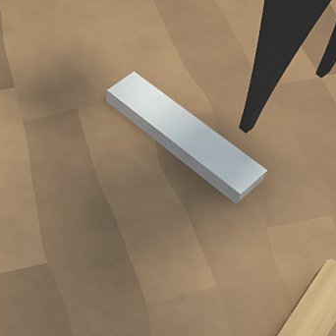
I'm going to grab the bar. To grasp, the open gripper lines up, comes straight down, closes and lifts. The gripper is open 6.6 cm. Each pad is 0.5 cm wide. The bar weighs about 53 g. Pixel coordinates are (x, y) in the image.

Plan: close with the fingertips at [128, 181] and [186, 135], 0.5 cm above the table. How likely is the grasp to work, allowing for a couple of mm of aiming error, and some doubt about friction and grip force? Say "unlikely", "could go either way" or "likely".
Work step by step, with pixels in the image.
Way in: a finger hits the bar at [186, 128].
Answer: unlikely
